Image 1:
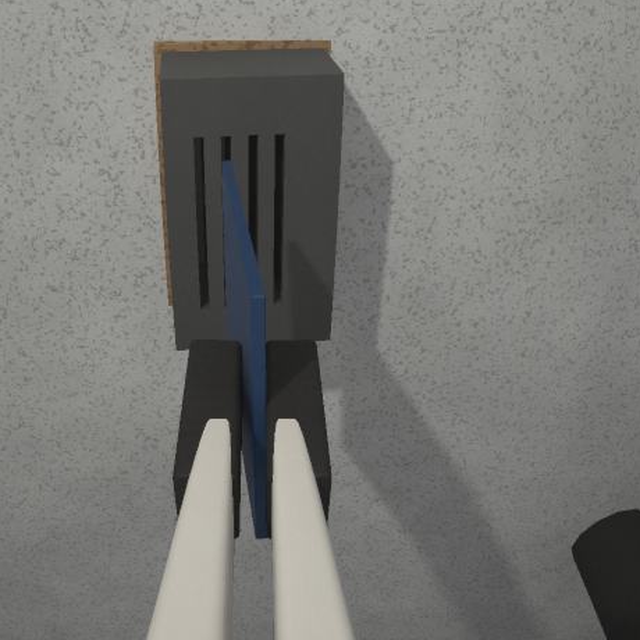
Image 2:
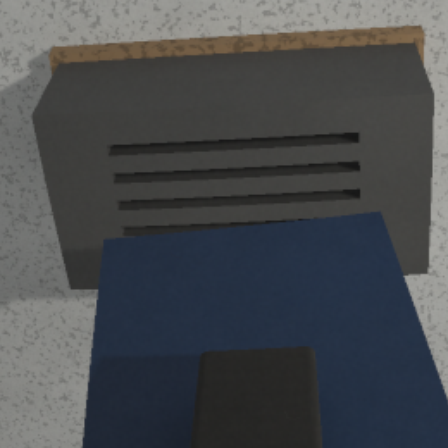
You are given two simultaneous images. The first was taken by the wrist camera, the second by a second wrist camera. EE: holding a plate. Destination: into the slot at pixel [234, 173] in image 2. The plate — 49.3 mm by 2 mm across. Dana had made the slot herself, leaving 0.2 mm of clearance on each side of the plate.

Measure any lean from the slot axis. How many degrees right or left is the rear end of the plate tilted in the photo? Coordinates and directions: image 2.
5° right.
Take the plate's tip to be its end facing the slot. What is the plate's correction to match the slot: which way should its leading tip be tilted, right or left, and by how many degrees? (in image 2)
Right, 5 degrees
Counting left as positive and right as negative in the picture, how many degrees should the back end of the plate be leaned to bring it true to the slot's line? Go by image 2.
5°
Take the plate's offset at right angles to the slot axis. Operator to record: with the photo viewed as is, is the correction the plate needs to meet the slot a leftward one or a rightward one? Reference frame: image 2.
Leftward
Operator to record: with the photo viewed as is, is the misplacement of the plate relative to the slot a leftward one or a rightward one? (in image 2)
Rightward
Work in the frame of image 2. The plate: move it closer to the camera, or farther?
Farther
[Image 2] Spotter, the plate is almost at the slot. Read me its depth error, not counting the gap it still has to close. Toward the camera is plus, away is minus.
+1.5 mm
